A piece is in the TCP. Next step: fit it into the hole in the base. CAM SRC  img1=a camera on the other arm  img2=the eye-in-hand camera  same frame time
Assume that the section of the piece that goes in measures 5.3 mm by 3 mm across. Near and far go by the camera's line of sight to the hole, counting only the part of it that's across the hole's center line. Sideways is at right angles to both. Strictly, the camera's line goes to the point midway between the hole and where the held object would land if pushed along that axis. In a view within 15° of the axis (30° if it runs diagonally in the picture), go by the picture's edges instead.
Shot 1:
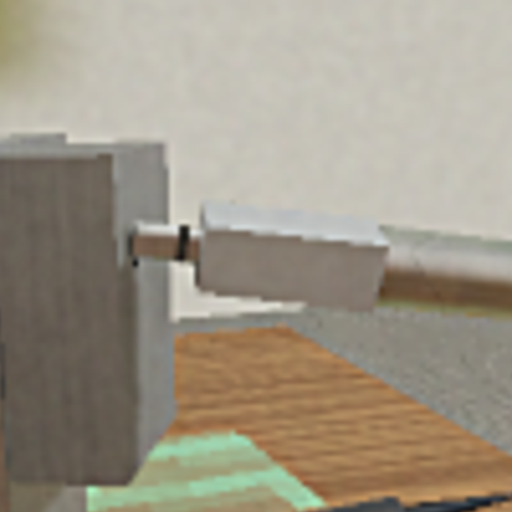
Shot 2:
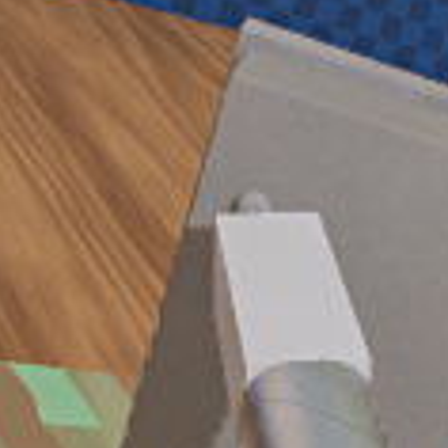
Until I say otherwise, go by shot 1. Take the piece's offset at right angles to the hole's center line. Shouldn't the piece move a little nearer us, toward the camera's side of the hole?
No
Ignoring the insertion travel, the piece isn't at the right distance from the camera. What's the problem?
It's too close to the camera.
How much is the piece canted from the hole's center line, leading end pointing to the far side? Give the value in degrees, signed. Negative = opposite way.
-17
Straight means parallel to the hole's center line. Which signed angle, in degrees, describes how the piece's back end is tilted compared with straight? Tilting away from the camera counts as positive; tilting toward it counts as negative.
+17°
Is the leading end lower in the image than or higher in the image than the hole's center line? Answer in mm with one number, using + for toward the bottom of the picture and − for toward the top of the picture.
-1
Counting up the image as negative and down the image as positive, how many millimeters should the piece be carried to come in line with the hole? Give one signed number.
+1 mm
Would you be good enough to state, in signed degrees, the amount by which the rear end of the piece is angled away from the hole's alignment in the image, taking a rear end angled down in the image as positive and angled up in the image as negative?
+6°
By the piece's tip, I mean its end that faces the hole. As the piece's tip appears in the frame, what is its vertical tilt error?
Tip tilted up
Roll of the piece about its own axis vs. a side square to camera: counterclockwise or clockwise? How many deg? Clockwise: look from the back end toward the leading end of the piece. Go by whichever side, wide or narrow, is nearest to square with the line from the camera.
Hard to tell from this view: somewhere between 8 degrees counterclockwise and 70 degrees counterclockwise. I'd look again from closer, or from another side.
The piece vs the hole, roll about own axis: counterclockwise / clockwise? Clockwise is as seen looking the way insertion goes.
Counterclockwise
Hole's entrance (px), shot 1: (134, 247)
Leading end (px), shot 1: (133, 239)
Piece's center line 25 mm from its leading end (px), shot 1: (309, 258)
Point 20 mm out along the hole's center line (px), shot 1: (275, 248)
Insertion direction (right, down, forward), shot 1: [-0.99, -0.02, 0.13]
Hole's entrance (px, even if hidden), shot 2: (287, 243)
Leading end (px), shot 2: (252, 215)
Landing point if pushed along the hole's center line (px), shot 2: (253, 213)
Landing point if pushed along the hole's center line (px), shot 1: (127, 239)
